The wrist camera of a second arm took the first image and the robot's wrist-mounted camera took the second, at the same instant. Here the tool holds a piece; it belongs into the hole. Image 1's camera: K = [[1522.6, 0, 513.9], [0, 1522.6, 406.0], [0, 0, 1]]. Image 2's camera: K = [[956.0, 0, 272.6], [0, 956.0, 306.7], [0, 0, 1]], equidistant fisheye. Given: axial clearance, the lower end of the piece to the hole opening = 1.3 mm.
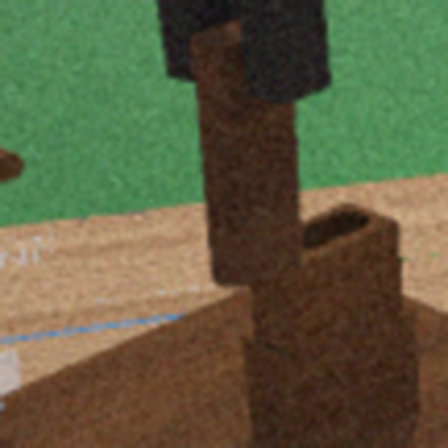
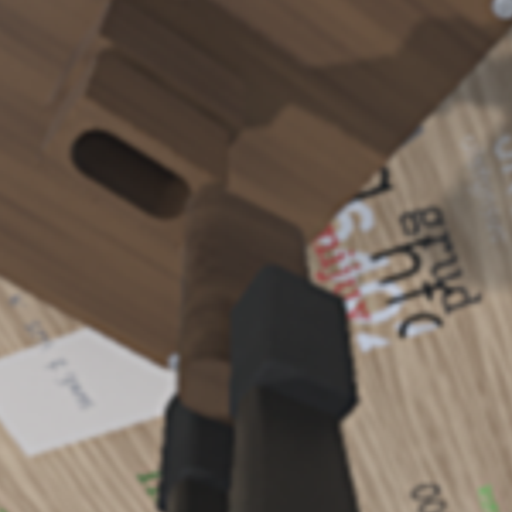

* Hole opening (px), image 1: (323, 231)
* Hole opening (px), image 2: (131, 175)
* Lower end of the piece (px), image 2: (246, 225)
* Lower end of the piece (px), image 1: (257, 265)
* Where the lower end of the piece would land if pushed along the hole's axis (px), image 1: (258, 270)

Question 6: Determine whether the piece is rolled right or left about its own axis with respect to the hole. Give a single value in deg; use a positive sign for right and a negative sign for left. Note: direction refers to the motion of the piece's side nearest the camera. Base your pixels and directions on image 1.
7
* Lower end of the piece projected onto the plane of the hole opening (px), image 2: (246, 222)
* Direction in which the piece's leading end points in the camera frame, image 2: [-0.05, -0.56, 0.83]
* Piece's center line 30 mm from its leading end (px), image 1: (248, 124)
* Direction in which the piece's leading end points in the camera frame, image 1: [-0.03, 0.84, 0.54]
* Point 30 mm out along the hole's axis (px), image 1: (314, 95)

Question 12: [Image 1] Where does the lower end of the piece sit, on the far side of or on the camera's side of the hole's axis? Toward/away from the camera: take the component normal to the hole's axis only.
Camera's side
